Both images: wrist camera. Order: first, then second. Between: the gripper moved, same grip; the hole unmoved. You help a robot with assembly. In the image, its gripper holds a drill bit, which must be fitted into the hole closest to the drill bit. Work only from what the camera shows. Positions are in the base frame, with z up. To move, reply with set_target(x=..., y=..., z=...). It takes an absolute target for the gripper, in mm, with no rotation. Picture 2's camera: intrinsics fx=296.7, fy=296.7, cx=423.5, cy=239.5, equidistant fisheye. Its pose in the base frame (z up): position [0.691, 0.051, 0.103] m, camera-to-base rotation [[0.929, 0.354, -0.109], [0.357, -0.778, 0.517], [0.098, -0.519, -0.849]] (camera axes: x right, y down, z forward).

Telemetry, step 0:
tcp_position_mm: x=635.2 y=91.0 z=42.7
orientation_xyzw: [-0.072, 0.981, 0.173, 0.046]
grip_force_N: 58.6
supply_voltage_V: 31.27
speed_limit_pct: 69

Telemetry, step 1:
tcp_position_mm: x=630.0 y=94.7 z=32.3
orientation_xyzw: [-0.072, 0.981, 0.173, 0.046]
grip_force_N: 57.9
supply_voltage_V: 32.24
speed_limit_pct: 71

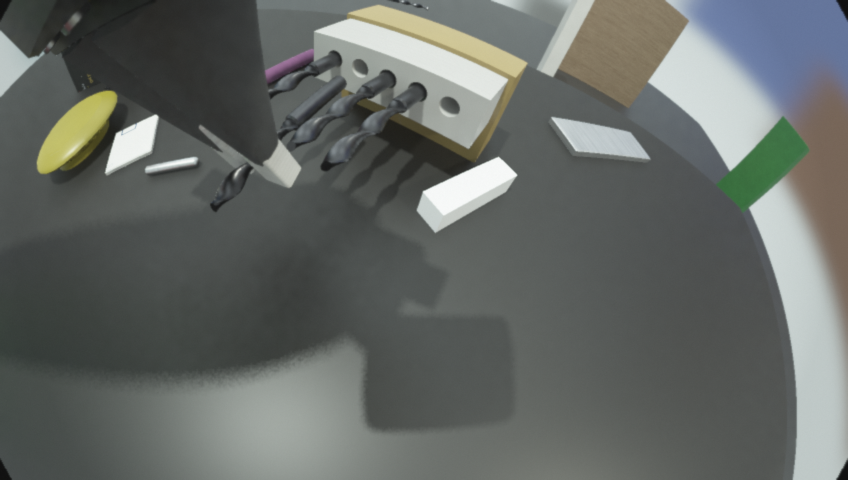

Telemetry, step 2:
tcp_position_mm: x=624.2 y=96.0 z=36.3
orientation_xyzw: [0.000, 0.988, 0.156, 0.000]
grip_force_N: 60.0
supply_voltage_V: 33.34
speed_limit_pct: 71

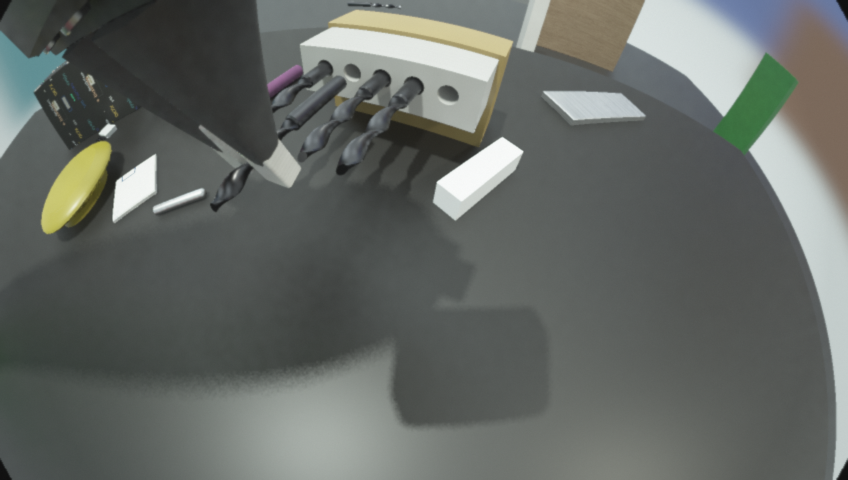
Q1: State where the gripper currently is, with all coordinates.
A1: x=624.2 y=96.0 z=36.3

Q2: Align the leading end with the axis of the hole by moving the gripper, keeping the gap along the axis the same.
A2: set_target(x=624.2, y=96.0, z=36.3)

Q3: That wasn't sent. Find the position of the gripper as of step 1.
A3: x=630.0 y=94.7 z=32.3

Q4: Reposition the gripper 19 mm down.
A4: set_target(x=624.2, y=96.0, z=17.3)
